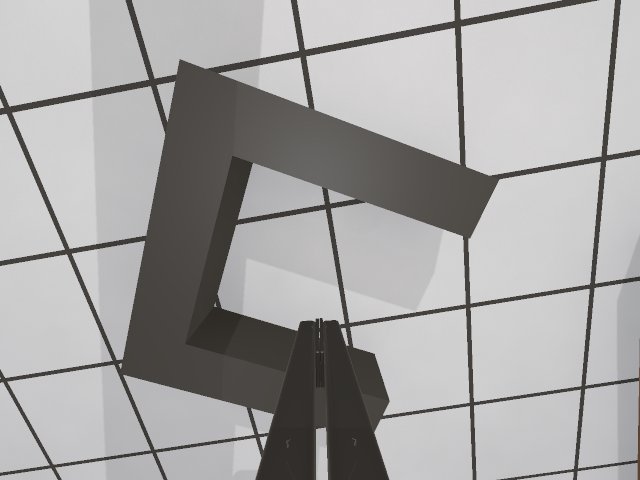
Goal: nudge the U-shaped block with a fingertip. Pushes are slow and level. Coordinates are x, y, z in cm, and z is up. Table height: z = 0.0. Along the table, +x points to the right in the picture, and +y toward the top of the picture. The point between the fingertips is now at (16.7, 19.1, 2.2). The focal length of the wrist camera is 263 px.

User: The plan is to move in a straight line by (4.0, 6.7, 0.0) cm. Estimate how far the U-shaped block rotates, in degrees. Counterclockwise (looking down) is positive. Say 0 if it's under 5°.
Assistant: 17

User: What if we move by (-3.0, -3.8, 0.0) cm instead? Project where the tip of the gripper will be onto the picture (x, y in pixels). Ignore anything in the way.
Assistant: (245, 417)

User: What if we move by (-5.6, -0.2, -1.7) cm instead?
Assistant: (191, 313)
